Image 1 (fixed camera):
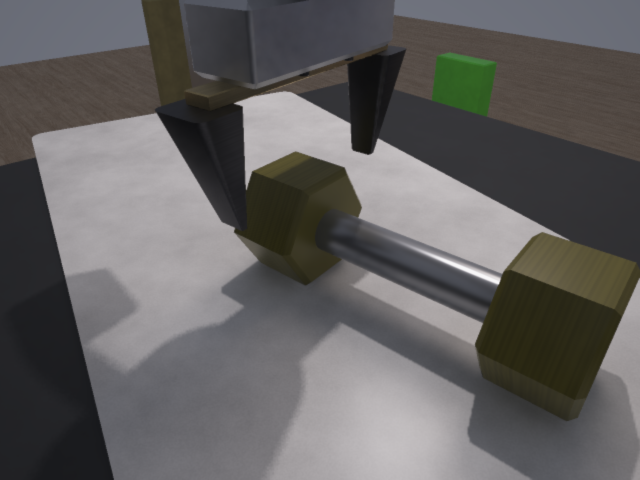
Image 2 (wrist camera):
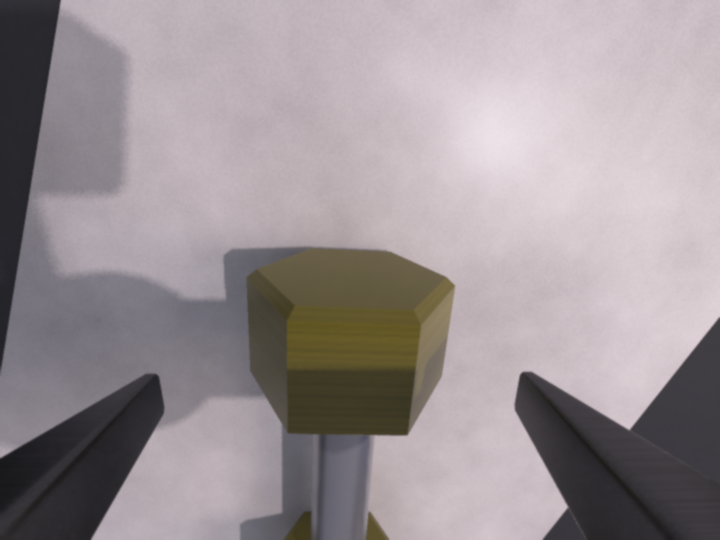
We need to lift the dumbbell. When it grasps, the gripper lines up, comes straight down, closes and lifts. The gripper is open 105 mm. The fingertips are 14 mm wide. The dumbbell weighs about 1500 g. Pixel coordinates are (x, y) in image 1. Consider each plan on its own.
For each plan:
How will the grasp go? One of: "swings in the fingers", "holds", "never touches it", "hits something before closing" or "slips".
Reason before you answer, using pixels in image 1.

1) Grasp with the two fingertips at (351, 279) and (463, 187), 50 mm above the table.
Way in: clear.
Between the pads: nothing. They close 8 mm short of it.
Answer: never touches it

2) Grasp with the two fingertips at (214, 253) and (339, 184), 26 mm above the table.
Way in: clear.
The fingers overlap it by 34 mm from their tips.
Width at the pads: 69 mm
Once gripped, the pads press on it head-on.
Weight: about 1500 g
Center of mass: (407, 262), 88 mm horizontally from the middle of where it's gripped
That's more twist than the pads can resist.
Answer: swings in the fingers
